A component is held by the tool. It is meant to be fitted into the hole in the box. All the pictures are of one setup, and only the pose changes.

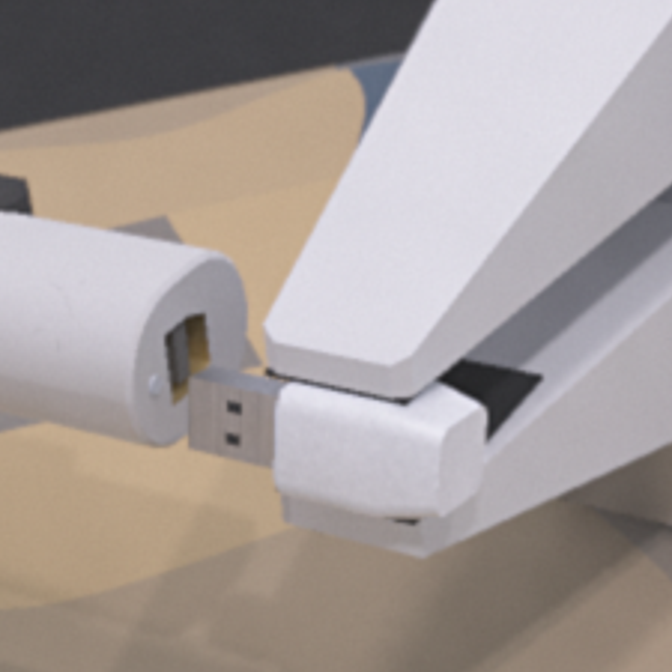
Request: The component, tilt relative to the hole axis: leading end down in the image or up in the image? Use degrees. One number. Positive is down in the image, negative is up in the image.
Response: 0

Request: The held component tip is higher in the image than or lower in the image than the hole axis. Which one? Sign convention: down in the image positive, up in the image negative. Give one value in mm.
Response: 4.6
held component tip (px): [205, 402]
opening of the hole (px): [188, 354]

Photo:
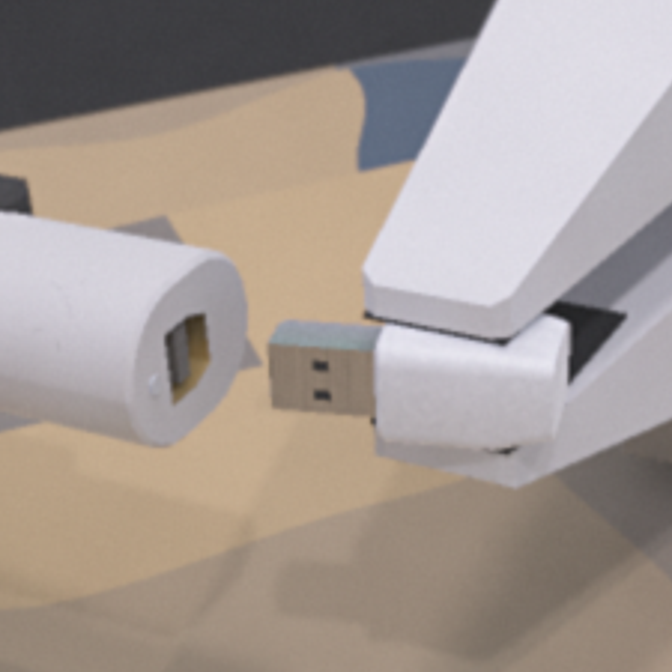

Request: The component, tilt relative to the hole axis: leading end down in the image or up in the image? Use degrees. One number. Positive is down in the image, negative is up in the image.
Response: 7

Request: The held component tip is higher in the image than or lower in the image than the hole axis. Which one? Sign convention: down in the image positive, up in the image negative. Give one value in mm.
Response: -1.5
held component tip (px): [277, 359]
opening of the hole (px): [188, 354]

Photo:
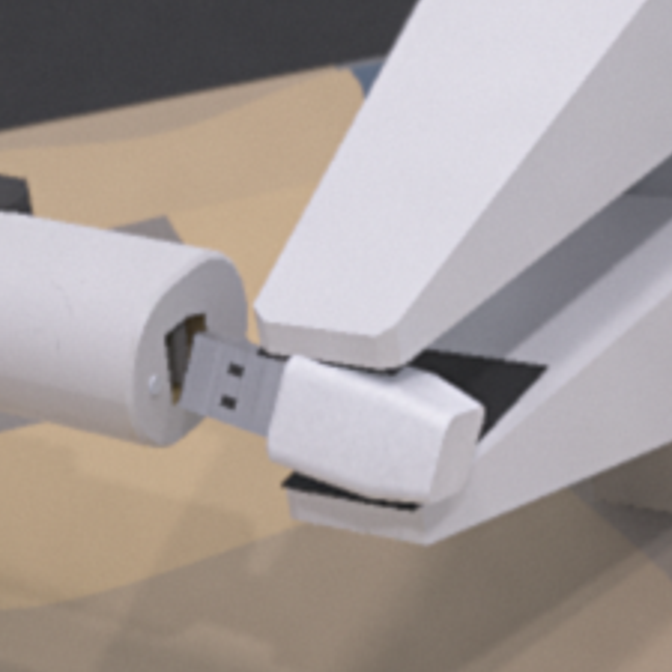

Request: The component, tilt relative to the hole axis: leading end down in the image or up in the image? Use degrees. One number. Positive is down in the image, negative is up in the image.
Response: -6

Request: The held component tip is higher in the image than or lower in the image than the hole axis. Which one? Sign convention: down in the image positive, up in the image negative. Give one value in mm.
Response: 0.9
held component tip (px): [202, 366]
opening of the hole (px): [188, 354]

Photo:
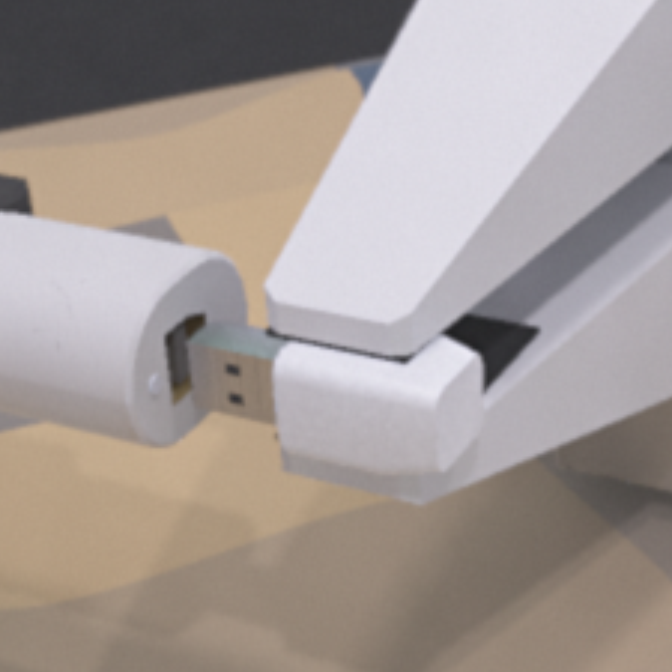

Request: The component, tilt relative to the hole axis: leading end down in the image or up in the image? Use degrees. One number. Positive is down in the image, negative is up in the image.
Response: 0

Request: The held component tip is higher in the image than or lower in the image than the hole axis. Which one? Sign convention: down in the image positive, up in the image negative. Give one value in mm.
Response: 0.0
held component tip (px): [206, 358]
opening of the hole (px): [188, 354]

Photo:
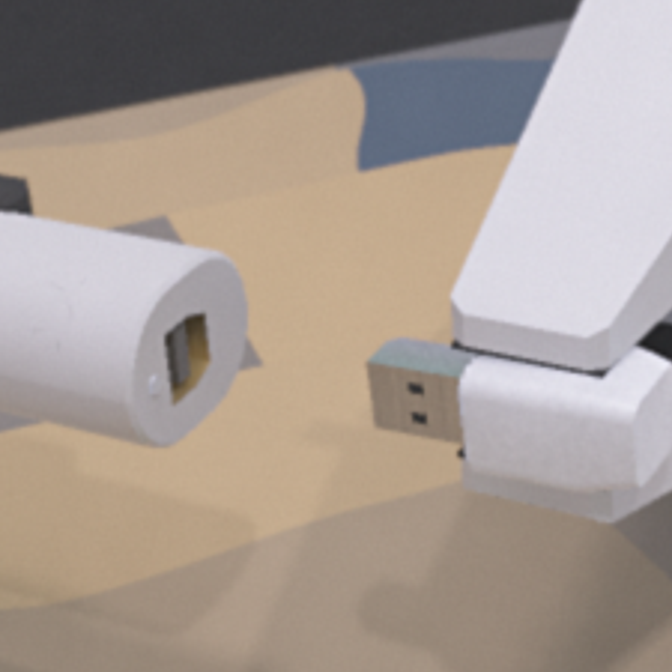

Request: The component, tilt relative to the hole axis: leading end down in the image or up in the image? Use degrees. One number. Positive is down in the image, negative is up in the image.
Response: 2

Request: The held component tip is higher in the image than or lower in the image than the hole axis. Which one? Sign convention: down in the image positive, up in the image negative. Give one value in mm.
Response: -2.0
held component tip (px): [386, 377]
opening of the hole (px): [188, 354]

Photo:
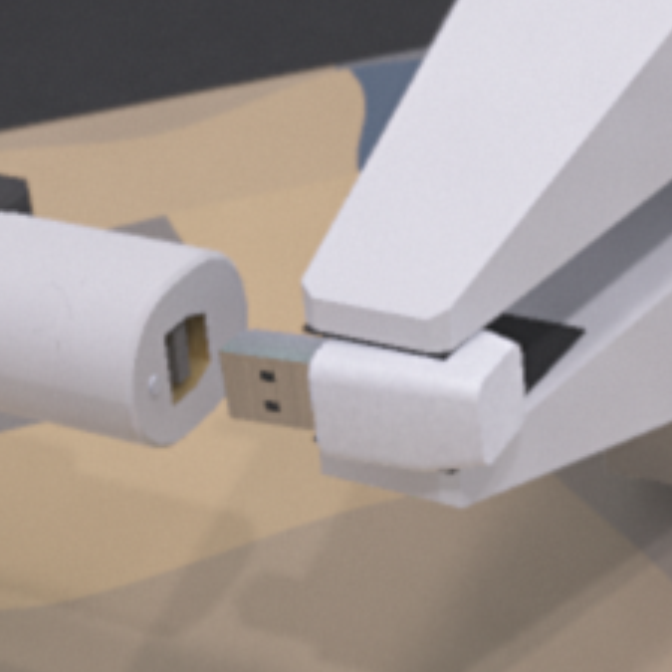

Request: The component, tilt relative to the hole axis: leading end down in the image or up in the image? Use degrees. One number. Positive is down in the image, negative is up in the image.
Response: 4

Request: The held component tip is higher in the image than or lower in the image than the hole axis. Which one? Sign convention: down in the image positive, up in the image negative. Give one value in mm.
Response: 0.3
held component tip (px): [239, 368]
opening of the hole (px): [188, 354]

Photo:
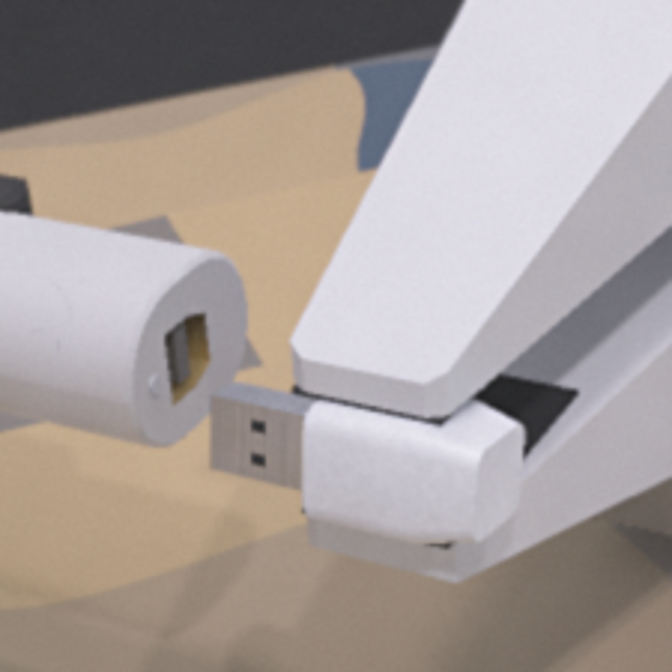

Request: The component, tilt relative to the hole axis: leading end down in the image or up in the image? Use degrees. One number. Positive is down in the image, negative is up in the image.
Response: 0

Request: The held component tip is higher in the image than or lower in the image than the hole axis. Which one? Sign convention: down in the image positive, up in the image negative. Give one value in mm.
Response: 5.8
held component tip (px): [228, 420]
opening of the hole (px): [188, 354]

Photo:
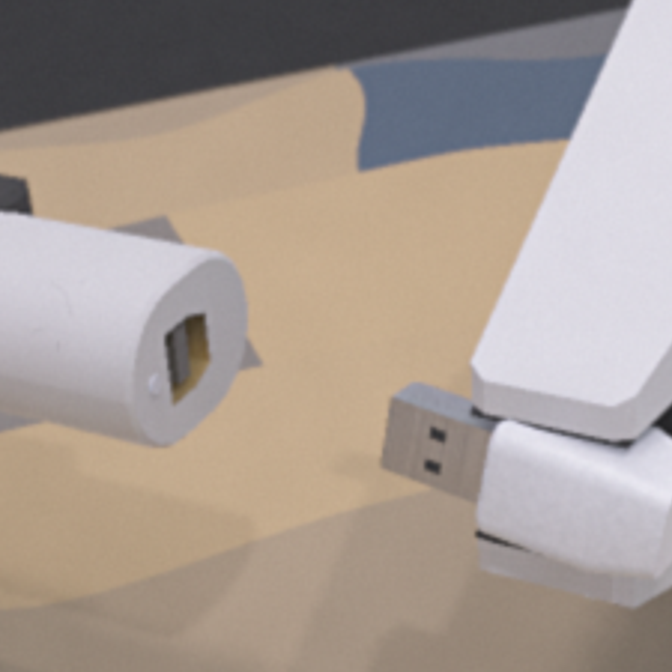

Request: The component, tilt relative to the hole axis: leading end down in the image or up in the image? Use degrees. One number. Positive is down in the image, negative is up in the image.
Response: -7

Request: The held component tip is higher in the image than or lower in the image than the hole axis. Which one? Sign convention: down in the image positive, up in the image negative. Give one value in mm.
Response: 1.9
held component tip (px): [401, 419]
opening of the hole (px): [188, 354]
